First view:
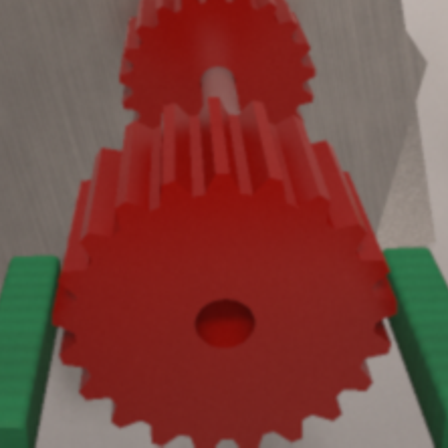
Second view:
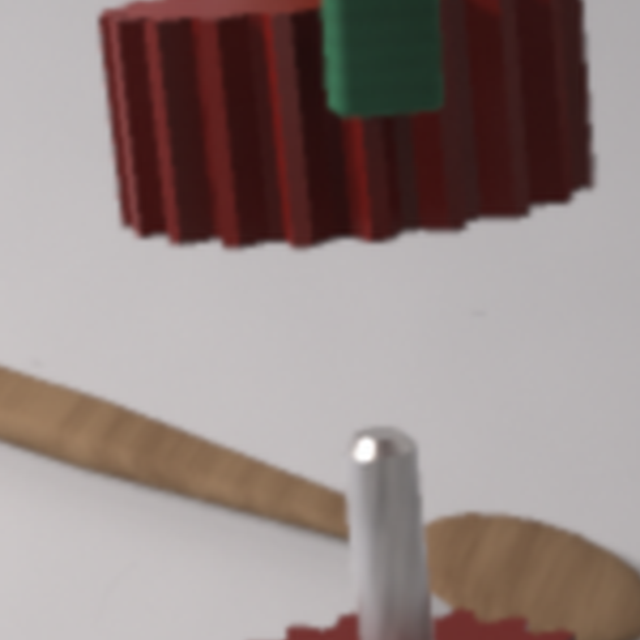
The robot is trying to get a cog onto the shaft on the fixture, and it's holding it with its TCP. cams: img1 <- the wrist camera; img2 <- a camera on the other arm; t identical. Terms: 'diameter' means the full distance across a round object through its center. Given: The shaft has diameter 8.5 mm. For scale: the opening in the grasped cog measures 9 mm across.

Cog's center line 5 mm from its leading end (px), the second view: (350, 152)
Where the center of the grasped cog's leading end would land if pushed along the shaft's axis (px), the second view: (377, 444)
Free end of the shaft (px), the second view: (377, 433)
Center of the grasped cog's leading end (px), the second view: (354, 197)
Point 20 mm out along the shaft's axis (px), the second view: (362, 262)
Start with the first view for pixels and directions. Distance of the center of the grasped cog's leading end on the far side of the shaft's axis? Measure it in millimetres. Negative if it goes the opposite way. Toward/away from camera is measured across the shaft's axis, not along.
-1.2
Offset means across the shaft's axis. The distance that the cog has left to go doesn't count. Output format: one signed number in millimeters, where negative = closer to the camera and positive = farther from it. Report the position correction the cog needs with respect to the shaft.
1.2
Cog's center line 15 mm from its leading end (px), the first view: (221, 285)
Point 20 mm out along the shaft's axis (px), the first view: (234, 201)
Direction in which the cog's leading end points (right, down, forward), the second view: [0.12, 0.97, 0.19]
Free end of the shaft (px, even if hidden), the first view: (226, 146)
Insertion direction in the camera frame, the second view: [0.12, 0.97, 0.19]
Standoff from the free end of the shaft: 28.2 mm
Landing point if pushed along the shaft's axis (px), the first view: (208, 143)
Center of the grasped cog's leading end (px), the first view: (215, 226)
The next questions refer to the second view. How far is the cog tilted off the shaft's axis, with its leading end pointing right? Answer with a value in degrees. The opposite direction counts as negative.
0
